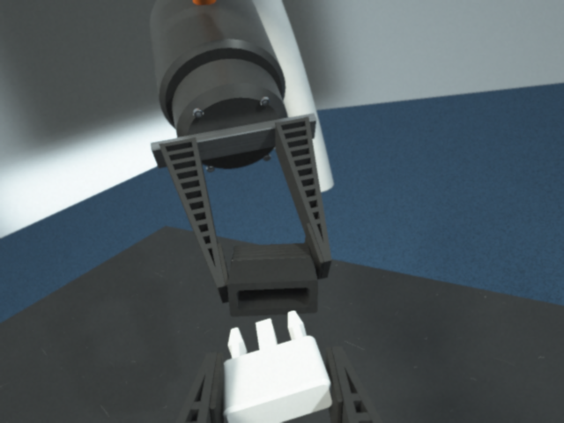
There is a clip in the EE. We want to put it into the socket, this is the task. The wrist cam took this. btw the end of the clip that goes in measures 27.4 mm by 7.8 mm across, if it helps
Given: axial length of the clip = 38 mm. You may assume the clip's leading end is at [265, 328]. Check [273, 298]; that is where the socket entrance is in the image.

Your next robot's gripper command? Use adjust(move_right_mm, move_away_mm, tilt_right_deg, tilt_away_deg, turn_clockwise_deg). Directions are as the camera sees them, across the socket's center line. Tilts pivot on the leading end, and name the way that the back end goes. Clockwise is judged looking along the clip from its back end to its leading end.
adjust(3.3, -5.0, -6, 4, 12)

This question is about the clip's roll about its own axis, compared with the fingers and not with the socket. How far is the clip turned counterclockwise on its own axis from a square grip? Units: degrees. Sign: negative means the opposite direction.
12

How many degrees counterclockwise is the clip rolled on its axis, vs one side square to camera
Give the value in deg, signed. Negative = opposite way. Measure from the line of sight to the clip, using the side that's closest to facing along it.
6

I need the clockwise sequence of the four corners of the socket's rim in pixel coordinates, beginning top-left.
[235, 290], [310, 287], [309, 307], [237, 310]

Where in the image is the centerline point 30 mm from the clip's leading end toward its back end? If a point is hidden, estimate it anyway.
[276, 388]

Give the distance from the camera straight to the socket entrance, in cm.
15.9 cm

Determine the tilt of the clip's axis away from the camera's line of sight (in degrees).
36 degrees

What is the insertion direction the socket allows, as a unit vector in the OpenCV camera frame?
[-0.04, -0.39, 0.92]

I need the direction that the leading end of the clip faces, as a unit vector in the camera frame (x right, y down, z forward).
[-0.15, -0.32, 0.93]

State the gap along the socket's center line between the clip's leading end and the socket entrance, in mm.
11.3 mm

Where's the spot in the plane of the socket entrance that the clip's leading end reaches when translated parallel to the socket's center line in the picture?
[265, 309]
